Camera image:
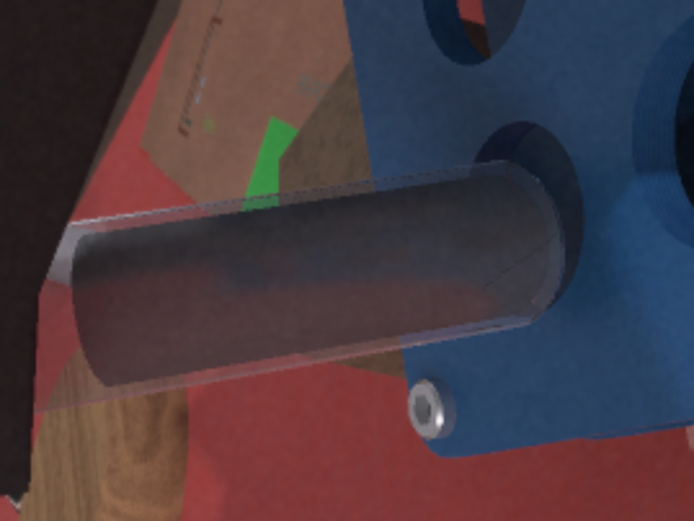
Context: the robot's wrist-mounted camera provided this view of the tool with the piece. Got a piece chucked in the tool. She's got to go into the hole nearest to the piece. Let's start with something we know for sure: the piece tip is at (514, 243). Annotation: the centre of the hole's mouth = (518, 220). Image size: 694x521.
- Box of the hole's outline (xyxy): [462, 121, 583, 317]
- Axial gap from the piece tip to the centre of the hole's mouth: 3.2 mm

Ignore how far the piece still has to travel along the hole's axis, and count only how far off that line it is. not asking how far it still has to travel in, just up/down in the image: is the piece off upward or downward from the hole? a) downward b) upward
a

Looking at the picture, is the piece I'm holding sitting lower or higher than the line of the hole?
lower

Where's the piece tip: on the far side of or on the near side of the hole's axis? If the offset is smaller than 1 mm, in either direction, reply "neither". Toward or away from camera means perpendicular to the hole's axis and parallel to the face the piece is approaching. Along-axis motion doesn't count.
Near side
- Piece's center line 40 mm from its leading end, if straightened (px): (95, 278)

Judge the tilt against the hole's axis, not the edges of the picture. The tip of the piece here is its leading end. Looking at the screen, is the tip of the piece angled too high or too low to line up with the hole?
Too high

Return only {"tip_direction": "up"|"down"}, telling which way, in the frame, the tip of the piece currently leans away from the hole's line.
{"tip_direction": "up"}
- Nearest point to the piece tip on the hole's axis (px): (489, 222)
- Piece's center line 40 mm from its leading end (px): (100, 310)
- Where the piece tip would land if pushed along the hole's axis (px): (545, 240)
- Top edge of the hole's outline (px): (514, 122)
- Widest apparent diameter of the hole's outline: 196 px
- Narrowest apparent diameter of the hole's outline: 121 px
